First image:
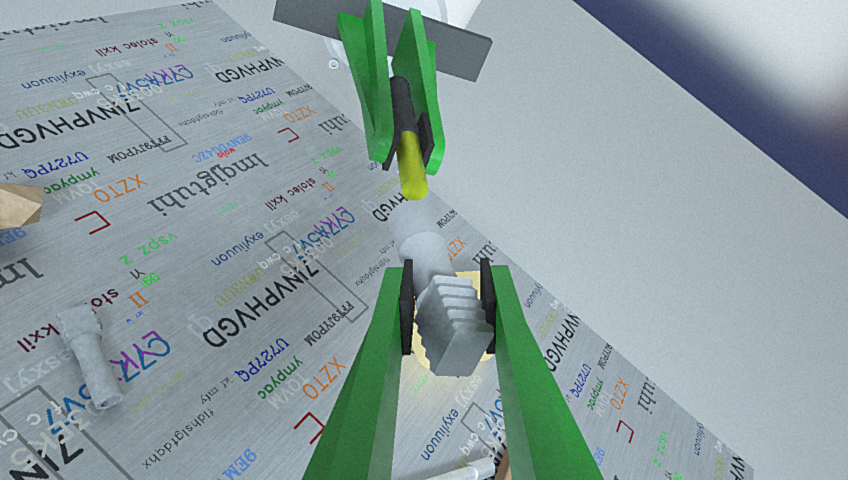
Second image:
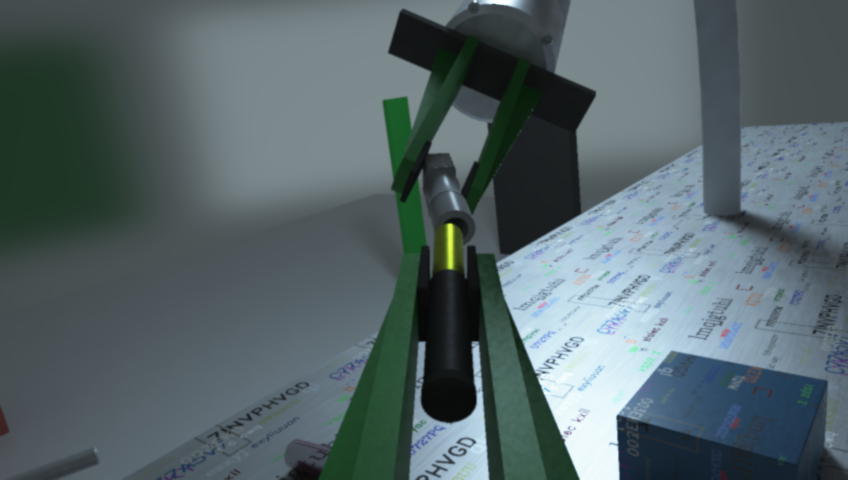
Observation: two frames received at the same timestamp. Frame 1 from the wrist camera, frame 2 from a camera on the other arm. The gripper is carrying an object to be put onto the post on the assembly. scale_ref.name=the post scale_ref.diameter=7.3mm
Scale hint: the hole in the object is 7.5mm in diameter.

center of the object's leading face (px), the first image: (409, 218)
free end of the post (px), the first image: (415, 190)
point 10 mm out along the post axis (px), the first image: (419, 212)
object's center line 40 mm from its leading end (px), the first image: (454, 332)
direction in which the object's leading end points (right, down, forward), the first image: [-0.25, -0.61, 0.75]
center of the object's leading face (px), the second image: (454, 229)
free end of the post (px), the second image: (448, 237)
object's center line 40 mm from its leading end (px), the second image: (437, 177)
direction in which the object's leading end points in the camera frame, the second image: [0.10, 0.45, -0.89]
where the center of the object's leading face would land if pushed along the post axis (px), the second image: (455, 245)
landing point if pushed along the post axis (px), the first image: (405, 195)
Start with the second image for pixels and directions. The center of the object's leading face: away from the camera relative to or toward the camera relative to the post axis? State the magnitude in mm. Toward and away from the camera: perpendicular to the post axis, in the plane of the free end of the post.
away, 2 mm
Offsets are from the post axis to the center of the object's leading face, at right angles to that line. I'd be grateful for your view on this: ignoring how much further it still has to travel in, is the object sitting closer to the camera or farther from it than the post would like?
farther
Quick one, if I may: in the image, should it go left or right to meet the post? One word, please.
left
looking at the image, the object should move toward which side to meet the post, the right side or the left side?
the left side
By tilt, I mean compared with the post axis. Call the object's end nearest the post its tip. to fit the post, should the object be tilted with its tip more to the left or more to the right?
left
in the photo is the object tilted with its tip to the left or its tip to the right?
right
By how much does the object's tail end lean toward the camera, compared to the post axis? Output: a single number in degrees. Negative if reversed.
+3
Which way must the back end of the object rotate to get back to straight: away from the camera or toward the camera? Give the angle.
Away from the camera, 3°
